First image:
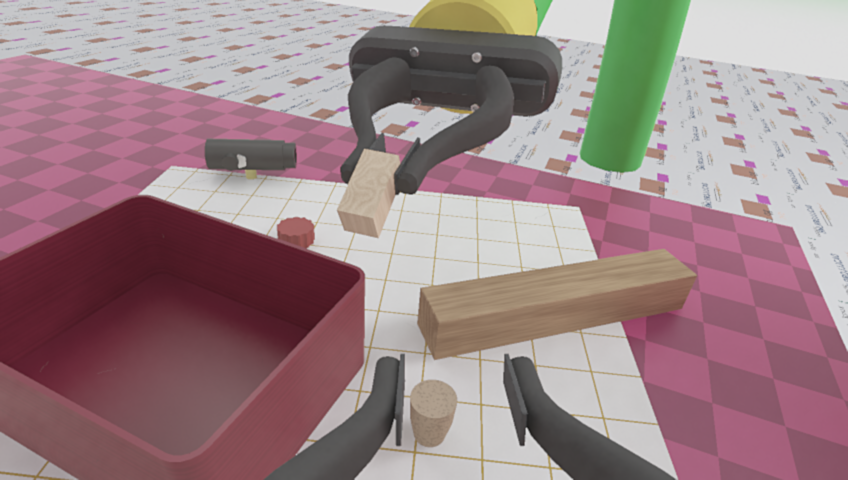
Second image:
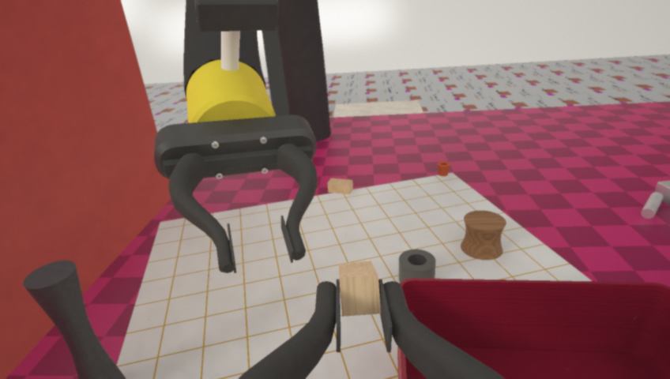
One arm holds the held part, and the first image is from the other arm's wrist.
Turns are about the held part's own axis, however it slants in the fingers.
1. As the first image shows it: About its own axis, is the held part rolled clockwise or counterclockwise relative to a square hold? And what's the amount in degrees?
clockwise, 4°

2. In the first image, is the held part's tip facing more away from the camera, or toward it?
toward
